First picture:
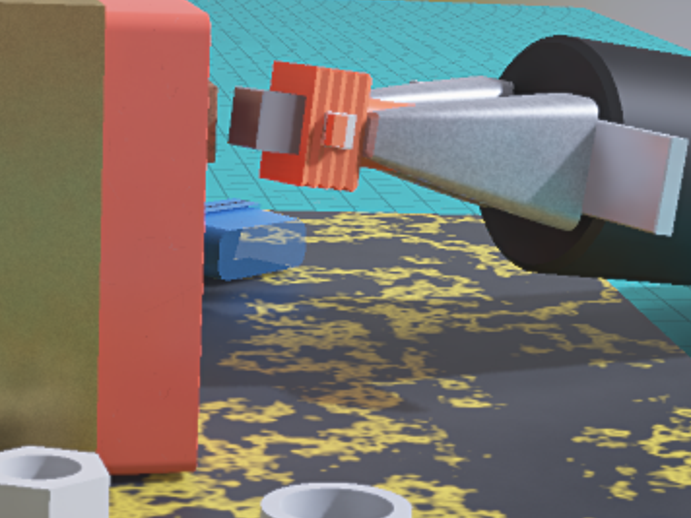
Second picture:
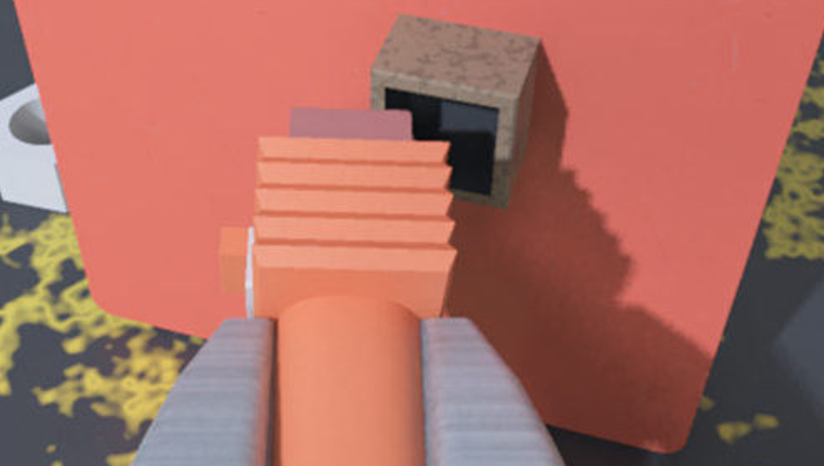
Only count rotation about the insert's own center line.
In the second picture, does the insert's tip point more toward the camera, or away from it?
Away
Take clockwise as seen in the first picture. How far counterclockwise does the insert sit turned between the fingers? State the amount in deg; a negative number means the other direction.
3
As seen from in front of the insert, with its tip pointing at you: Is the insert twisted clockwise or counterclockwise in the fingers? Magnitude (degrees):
Counterclockwise, 3°
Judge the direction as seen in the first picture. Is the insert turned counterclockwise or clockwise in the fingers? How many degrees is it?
Counterclockwise, 3°
